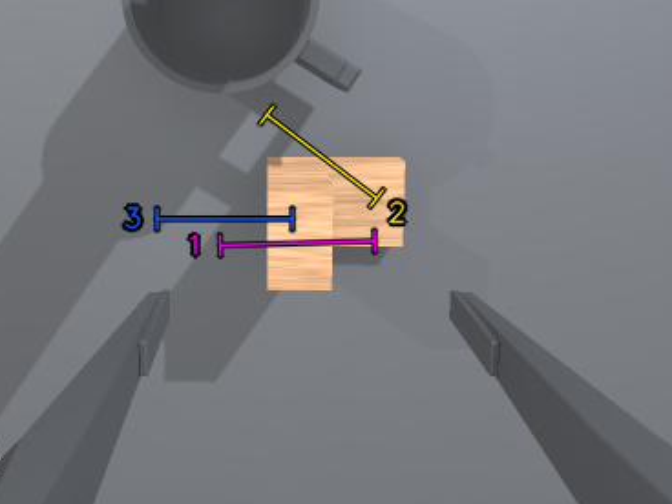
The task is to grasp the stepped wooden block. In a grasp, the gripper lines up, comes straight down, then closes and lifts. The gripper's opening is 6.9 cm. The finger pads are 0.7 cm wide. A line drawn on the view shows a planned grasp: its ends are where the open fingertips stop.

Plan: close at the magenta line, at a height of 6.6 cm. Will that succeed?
Yes.
